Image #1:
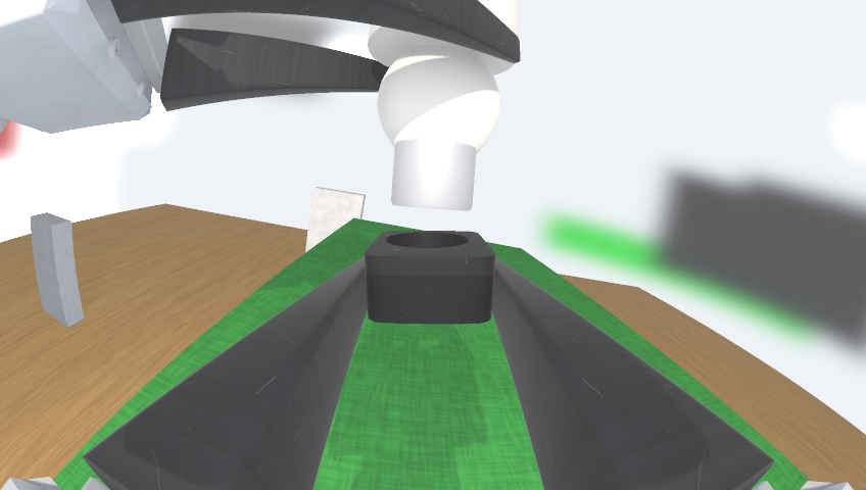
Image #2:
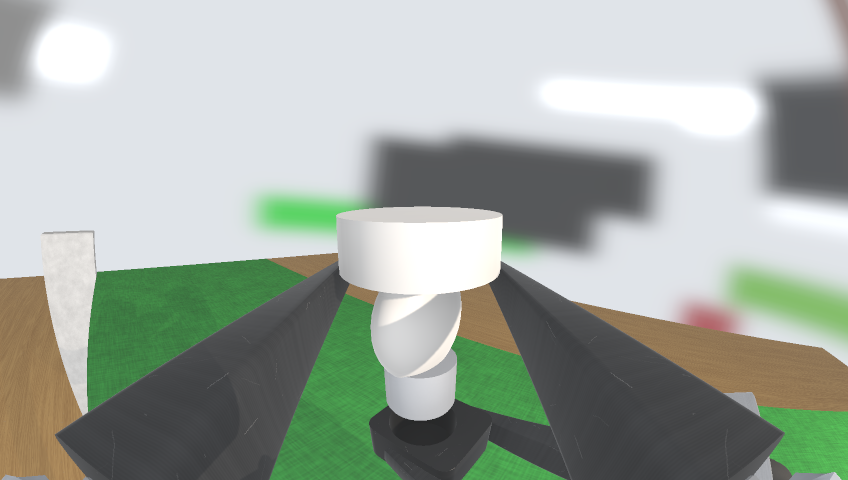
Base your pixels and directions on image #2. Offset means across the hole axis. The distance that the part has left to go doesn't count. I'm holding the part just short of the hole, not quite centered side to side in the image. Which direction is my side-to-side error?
Leftward.
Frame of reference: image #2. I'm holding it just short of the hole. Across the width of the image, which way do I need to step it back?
To the right.
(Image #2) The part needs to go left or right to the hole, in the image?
Right
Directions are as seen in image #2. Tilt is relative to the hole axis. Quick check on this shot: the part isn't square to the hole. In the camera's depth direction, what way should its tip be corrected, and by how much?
Away from the camera, 5°
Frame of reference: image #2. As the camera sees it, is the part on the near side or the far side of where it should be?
the far side
